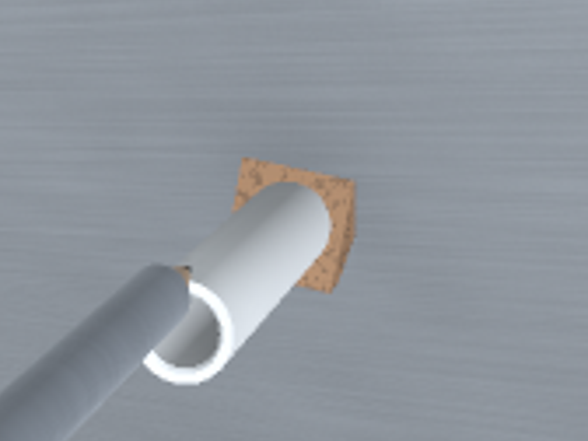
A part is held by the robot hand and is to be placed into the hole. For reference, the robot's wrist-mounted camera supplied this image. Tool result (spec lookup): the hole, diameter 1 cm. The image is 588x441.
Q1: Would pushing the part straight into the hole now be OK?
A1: No. Swing the part's back end 2.0° left, pivoting on its leading end. Move the part 1 mm left and 9 mm down in the image. Then slide it straight in.
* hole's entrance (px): (181, 332)
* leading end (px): (188, 268)
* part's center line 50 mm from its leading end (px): (52, 397)
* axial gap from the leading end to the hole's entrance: 1 mm
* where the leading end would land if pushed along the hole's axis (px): (191, 266)
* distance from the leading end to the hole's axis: 9 mm
